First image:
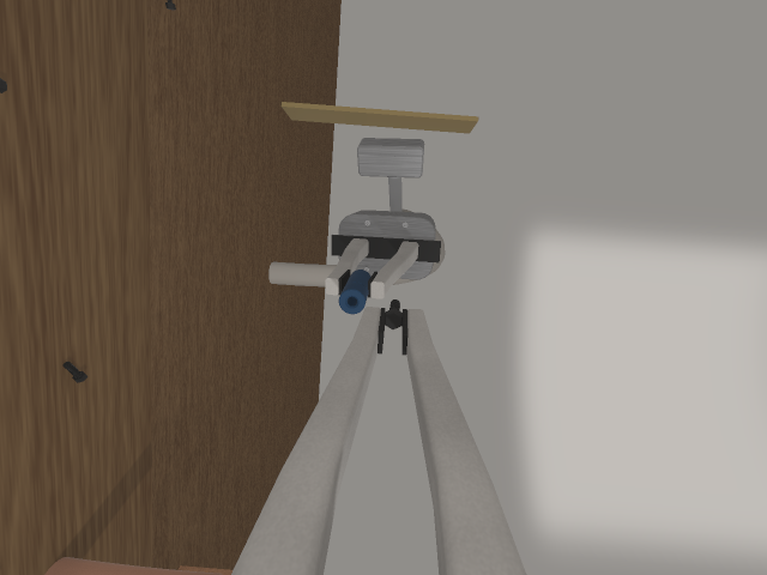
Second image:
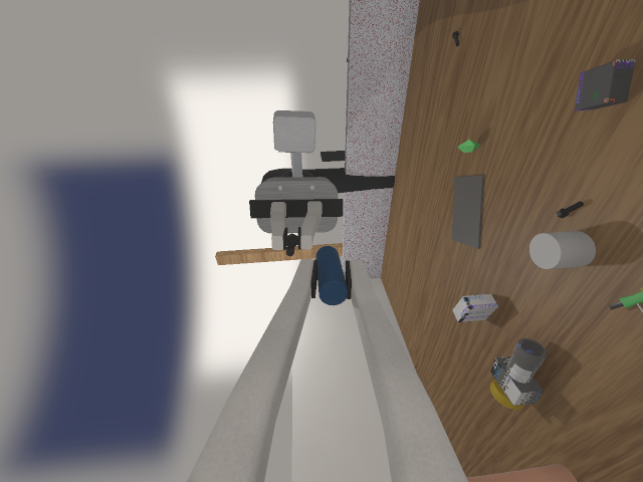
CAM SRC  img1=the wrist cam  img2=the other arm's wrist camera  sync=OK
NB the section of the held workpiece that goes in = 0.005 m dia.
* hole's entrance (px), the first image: (351, 302)
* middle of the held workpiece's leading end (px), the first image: (395, 303)
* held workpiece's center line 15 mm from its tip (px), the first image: (394, 315)
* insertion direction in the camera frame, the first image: [0.05, -0.31, 0.95]
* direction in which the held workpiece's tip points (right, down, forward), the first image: [0.07, -0.31, 0.95]
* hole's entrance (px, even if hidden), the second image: (327, 256)
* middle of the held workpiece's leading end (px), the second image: (290, 253)
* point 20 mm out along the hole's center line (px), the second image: (324, 242)
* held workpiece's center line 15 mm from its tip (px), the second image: (291, 242)
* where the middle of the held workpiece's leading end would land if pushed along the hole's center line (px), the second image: (289, 255)
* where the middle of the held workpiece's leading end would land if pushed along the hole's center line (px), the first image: (395, 301)

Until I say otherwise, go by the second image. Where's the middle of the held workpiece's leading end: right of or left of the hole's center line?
left

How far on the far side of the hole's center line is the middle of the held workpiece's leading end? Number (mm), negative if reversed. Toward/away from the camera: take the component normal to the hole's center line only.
-1.7

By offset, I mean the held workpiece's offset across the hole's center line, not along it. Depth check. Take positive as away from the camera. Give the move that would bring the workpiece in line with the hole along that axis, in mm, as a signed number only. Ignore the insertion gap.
+1.7
